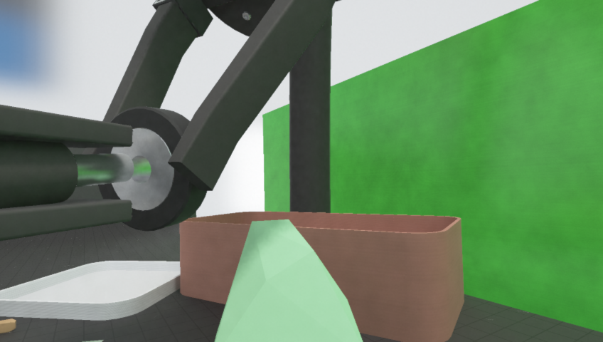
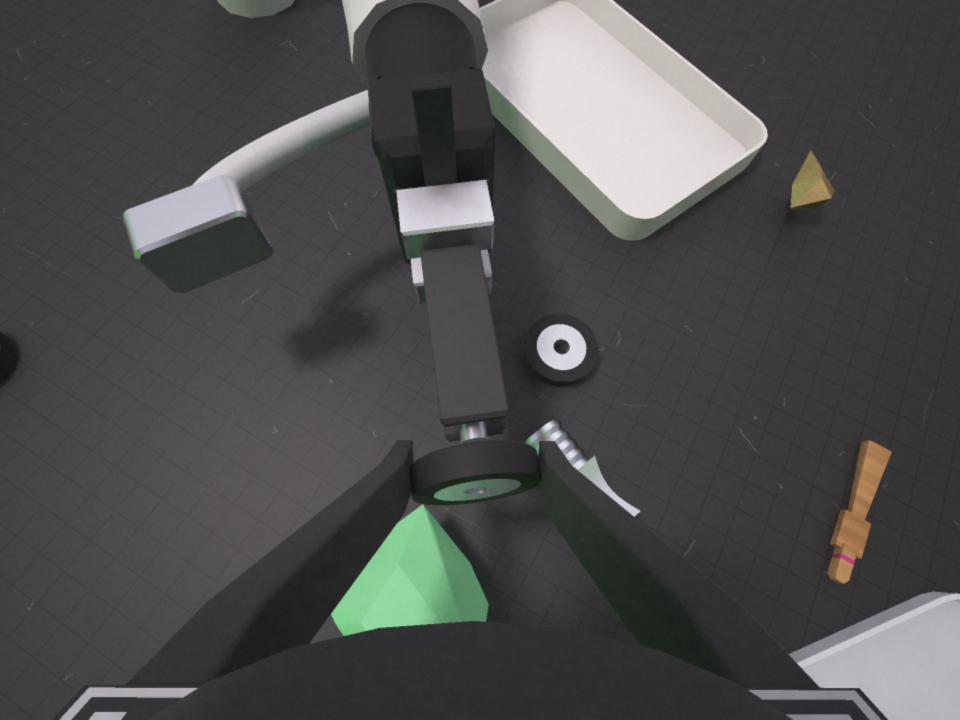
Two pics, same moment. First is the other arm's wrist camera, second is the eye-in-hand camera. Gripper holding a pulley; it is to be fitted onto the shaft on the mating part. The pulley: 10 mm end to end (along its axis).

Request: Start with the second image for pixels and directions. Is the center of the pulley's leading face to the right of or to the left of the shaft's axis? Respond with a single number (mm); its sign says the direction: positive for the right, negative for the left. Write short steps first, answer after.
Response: Leading end at (473, 460), shaft at (474, 442)
Gap along the axis ≈ 5.9 mm
Pushed straight on, it lands at (471, 443)
Its miss has a component of 3.6 px to the left
Scale that way ≈ 2.92 px/mm
Offset = 3.6 / 2.92 = 1.2 mm
=> -1.2
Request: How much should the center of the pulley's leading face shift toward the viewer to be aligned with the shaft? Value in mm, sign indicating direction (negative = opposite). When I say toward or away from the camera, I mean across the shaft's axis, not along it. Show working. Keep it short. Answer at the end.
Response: The second image: leading end at (473, 460), shaft at (474, 442)
The first image: leading end at (139, 169), shaft at (122, 167)
Let g be the gap along the axis, d the offset away from the second image's camera, and s the offset to the right in the second image
s ≈ -1.2 mm
In the second image it looks 6.0 mm out along the axis: 0.96 g + 0.29 d = 6.0
In the first image it looks 1.1 mm across the axis (down is positive): 1.0 d - 0.07 s = 1.1
Solving: g = 5.9 mm, d = 1.0 mm
=> 1.0
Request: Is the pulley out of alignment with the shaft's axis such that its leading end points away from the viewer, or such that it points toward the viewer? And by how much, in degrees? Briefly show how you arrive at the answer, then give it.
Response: If it were straight, the pulley would be seen about 75° from end-on
It's seen about 75° from end-on
Its back end leans 75 - 75 = 0°
=> 0°
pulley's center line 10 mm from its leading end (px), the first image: (160, 167)
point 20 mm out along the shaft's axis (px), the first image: (165, 164)
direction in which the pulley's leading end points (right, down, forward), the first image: [-0.34, 0.07, -0.94]
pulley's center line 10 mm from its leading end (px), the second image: (477, 490)
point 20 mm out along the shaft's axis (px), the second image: (483, 501)
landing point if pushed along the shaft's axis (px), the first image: (125, 170)
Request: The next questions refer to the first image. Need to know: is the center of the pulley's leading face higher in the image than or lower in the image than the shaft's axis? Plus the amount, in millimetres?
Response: 1.1 mm lower
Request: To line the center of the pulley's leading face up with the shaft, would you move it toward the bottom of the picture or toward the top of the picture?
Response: up
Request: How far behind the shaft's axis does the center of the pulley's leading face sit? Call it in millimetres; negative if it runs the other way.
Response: -1.2
